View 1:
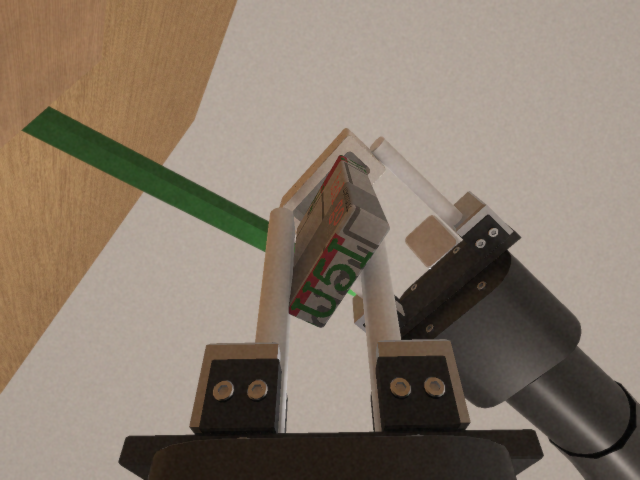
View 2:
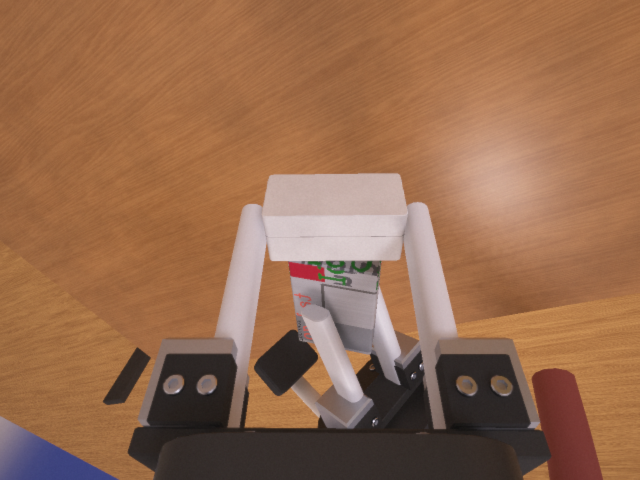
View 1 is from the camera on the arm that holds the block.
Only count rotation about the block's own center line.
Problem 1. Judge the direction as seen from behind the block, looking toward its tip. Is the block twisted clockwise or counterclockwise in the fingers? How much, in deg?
Clockwise, 30 degrees
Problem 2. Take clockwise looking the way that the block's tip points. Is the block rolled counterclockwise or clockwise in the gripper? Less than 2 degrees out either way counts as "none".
Clockwise
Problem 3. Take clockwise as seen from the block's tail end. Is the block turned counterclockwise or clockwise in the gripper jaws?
Clockwise
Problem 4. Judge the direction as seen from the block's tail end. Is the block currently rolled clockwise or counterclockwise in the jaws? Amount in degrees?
Clockwise, 30 degrees
